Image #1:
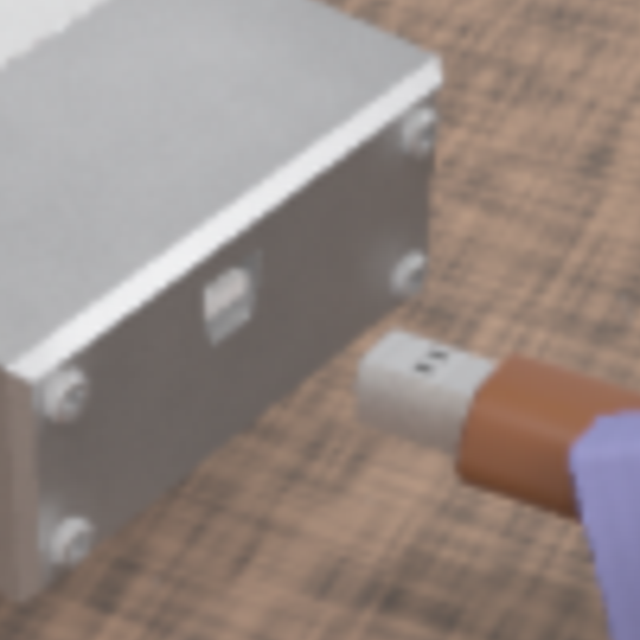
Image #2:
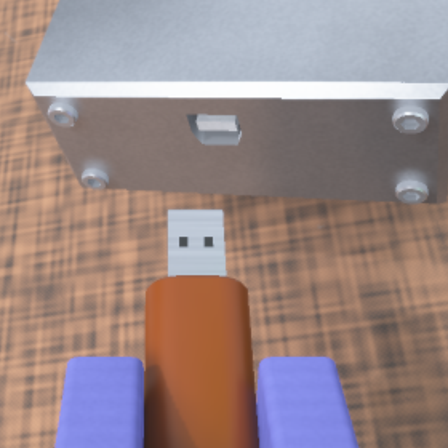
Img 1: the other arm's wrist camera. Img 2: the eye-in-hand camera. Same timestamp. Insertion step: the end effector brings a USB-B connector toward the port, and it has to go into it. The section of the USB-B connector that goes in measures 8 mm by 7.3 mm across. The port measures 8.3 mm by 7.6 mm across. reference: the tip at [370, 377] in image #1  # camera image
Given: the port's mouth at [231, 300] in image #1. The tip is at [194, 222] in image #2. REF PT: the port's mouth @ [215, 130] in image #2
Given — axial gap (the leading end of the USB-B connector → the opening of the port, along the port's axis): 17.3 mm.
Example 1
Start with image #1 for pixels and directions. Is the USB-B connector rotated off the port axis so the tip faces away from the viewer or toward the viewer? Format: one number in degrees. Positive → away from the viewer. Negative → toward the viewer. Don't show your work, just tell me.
-10
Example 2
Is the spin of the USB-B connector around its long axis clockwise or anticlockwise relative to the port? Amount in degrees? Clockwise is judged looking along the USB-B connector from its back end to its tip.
Clockwise, 14°
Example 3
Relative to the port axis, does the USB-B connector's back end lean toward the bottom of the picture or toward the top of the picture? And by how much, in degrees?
Up, 8°
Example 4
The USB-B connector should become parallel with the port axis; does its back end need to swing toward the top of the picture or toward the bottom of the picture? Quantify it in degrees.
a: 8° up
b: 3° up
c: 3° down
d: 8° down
d
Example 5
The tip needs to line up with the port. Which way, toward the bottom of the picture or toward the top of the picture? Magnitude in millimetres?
Up, 0.6 mm
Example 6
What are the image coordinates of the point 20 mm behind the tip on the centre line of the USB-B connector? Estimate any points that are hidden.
[562, 441]
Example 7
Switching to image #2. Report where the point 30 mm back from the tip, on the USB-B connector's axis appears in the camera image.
[200, 420]
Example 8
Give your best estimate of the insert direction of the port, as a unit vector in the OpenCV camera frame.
[0.22, -0.80, 0.57]
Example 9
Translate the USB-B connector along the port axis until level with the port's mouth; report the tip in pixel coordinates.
[215, 132]
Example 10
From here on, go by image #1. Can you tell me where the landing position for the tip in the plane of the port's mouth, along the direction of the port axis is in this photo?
[230, 305]
